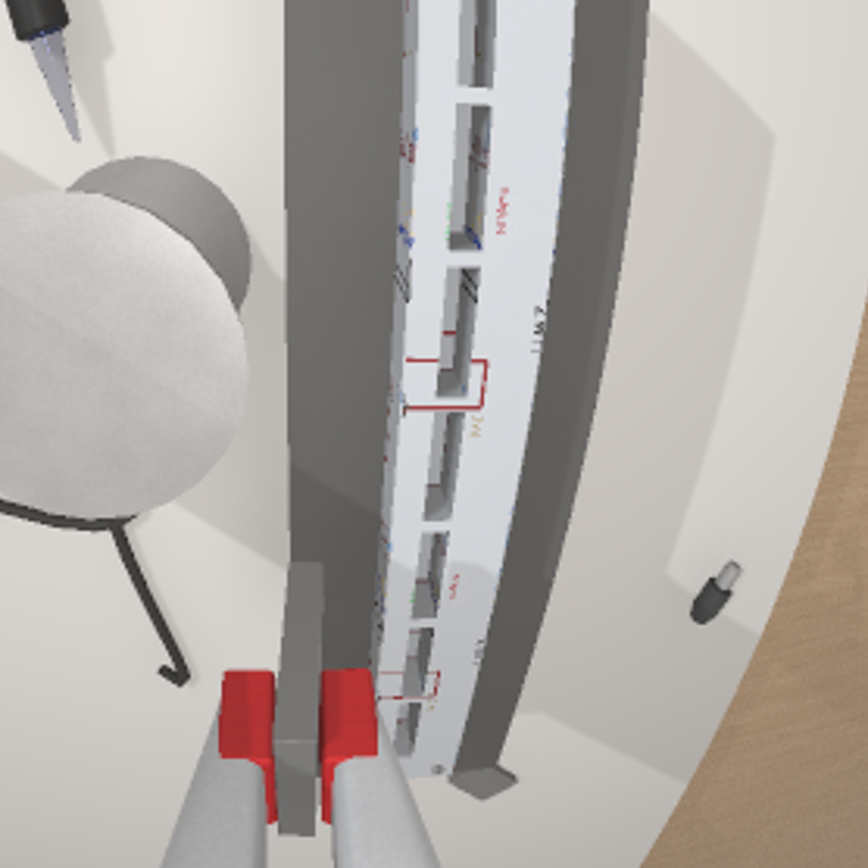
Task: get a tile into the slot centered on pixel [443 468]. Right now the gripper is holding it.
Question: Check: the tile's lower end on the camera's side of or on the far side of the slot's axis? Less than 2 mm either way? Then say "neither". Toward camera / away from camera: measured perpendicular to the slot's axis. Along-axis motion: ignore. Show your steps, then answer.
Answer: Leading end at (306, 618), slot at (443, 468)
Gap along the axis ≈ 32.3 mm
Pushed straight in, it lands at (303, 515)
Its miss has a component of 22.3 px away from the camera
Scale that way ≈ 3.81 px/mm
Offset = 22.3 / 3.81 = 5.9 mm
Answer: far side
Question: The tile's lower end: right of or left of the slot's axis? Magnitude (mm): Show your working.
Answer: Leading end at (306, 618), slot at (443, 468)
Gap along the axis ≈ 32.3 mm
Pushed straight in, it lands at (303, 515)
Its miss has a component of 146.0 px left
Scale that way ≈ 4.62 px/mm
Offset = 146.0 / 4.62 = 31.6 mm
Answer: left, 31.6 mm
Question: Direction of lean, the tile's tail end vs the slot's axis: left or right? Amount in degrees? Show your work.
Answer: Leading end at (306, 618)
30 mm back along its center line: (298, 751)
If it were straight, that would be at (309, 751)
The difference has a component of 10.6 px left
At about 6.46 px/mm, that's 10.6 / 6.46 = 1.6 mm
Its tail end leans asin(1.6 / 30) = 3° that way, so its leading end points right
Answer: left, 3 degrees
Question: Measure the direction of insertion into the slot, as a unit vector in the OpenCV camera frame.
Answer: [-0.02, -0.53, 0.85]
